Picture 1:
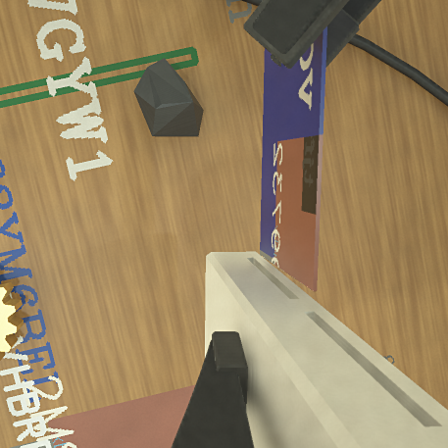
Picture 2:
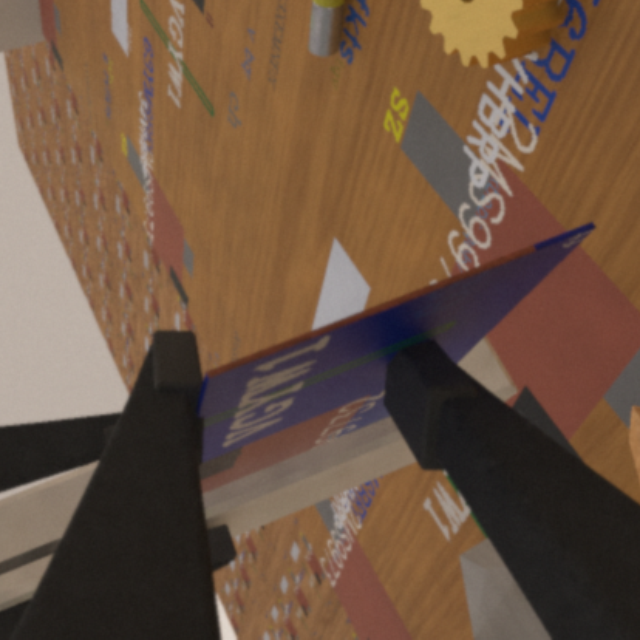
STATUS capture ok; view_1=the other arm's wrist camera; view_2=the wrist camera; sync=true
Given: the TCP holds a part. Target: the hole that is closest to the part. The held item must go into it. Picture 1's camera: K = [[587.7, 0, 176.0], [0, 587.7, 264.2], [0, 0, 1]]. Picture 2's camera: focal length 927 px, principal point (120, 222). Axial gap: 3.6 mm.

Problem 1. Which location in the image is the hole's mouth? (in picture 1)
(268, 274)

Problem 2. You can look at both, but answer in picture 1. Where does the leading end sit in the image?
(283, 270)

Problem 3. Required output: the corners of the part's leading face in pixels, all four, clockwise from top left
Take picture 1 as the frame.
(260, 255), (263, 255), (314, 290), (311, 290)

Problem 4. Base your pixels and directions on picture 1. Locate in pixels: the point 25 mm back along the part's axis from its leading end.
(286, 176)

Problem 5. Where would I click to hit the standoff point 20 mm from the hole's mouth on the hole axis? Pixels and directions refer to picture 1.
(271, 205)

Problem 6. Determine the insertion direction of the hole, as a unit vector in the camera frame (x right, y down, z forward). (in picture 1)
[0.00, 0.98, 0.19]

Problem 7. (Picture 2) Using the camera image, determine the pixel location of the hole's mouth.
(336, 432)

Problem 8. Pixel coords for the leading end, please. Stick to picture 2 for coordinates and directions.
(294, 453)

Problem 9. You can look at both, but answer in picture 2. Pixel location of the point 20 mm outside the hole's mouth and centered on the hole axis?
(355, 407)

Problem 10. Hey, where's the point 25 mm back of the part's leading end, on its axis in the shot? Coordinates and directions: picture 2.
(317, 422)

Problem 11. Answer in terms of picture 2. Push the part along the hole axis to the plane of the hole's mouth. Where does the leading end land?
(292, 457)

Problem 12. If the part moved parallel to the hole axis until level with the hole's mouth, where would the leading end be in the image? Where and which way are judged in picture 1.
(283, 283)

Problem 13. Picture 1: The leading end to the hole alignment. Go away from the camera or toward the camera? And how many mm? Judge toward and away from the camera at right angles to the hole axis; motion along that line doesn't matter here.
10.3 mm away

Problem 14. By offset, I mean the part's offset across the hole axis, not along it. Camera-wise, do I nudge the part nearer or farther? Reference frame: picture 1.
farther

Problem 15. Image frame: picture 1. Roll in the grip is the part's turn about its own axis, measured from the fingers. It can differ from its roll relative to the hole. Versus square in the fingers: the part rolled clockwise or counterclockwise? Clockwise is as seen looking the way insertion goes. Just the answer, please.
Counterclockwise

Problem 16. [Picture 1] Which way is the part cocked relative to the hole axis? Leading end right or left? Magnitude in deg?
0 degrees

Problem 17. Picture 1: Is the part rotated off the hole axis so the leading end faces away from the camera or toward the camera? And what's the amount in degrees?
1 degree toward

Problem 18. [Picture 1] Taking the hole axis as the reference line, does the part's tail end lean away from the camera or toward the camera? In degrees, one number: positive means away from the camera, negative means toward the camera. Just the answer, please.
1

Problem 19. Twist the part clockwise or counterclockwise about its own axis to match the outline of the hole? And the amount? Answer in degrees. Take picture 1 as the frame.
0 degrees

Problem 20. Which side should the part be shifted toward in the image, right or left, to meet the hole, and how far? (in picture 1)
Left, 4.0 mm

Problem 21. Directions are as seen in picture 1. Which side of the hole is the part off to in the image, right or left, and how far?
Right, 4.0 mm
